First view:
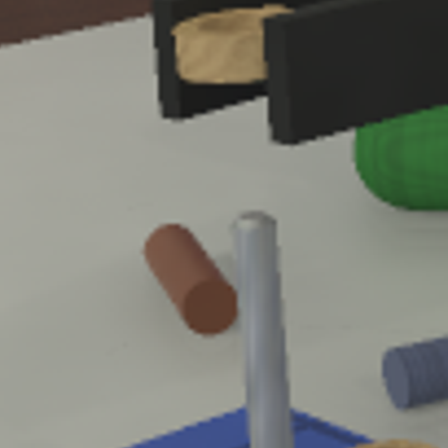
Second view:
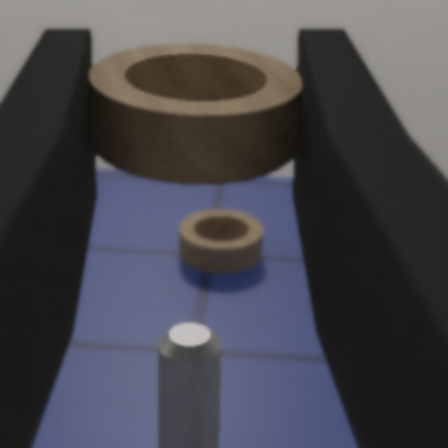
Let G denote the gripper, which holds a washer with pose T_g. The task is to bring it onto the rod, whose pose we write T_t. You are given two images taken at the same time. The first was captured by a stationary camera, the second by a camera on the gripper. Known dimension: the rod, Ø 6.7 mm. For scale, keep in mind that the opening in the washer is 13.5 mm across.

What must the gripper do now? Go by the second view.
It's lined up and straight, so slide it straight on.

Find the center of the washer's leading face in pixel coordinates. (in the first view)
x=247, y=67

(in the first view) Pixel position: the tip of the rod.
x=252, y=215

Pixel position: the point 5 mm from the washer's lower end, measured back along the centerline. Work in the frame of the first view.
x=243, y=34

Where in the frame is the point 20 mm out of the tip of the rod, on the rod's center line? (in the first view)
x=241, y=85

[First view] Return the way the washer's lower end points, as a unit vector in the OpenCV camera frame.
[0.08, 0.96, 0.25]

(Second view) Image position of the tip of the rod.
x=189, y=334

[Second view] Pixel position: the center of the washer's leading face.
x=193, y=143

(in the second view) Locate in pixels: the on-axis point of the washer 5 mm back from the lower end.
x=195, y=94

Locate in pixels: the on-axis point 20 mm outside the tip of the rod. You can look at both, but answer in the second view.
x=191, y=159

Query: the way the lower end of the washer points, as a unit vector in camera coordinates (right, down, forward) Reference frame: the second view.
[-0.04, 0.94, 0.35]

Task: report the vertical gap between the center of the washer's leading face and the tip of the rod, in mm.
22.4 mm

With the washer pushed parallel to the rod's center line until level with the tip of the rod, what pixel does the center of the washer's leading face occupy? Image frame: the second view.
x=191, y=342

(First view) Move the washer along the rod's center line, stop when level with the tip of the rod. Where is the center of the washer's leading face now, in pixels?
x=259, y=212

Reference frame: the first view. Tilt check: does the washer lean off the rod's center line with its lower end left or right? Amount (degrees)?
Right, 2°
